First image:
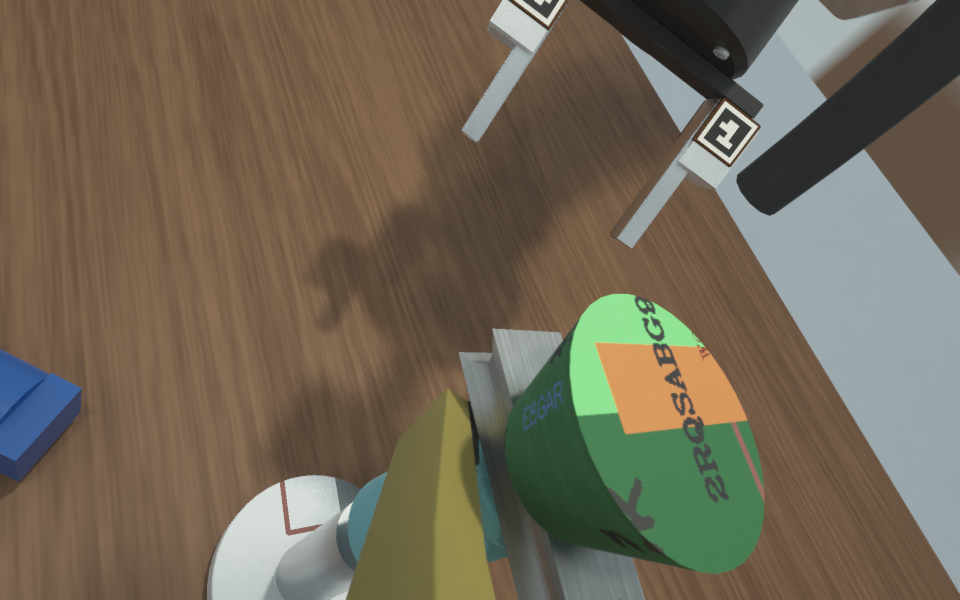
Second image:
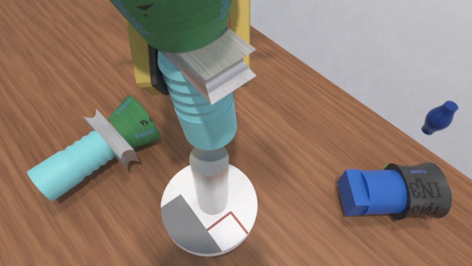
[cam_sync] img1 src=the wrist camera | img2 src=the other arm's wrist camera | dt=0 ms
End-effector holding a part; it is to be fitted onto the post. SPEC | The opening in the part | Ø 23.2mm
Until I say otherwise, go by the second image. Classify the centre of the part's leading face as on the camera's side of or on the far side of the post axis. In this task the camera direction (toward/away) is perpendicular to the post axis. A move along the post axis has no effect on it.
Far side
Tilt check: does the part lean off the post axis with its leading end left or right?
Right
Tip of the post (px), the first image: (373, 534)
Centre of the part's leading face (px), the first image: (396, 527)
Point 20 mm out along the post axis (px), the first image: (401, 518)
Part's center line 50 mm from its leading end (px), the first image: (519, 479)
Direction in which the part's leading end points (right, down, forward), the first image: [-0.58, 0.45, 0.68]
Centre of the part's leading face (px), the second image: (210, 127)
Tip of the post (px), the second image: (209, 158)
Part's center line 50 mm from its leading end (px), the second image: (192, 53)
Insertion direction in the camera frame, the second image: [-0.03, 0.55, 0.83]
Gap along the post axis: 24.0 mm
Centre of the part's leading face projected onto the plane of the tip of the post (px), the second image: (212, 151)
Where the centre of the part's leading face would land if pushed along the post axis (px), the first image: (362, 547)
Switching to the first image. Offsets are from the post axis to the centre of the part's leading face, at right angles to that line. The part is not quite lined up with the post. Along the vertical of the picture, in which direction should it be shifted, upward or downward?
Upward
